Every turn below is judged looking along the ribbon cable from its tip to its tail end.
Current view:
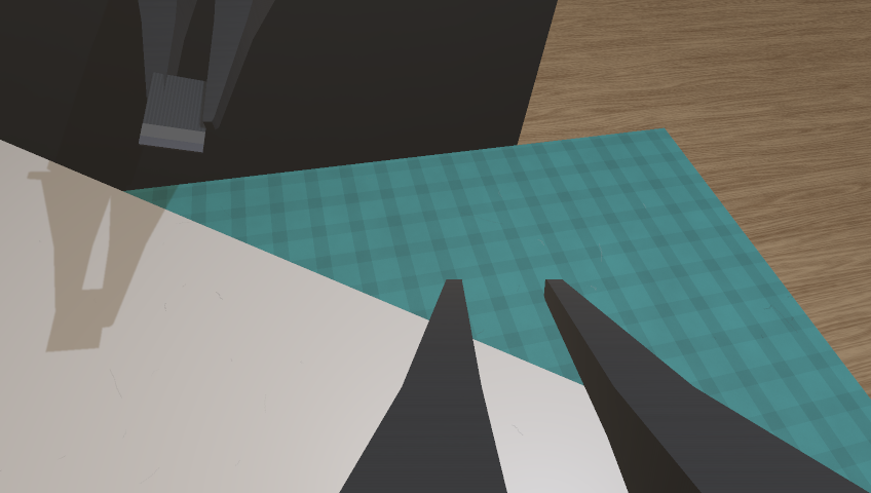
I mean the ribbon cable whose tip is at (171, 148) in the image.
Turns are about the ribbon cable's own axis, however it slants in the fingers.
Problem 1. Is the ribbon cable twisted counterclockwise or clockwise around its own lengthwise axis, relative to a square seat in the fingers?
clockwise
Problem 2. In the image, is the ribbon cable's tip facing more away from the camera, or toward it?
toward
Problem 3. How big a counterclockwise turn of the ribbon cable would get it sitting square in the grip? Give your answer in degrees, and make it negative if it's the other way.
16.7
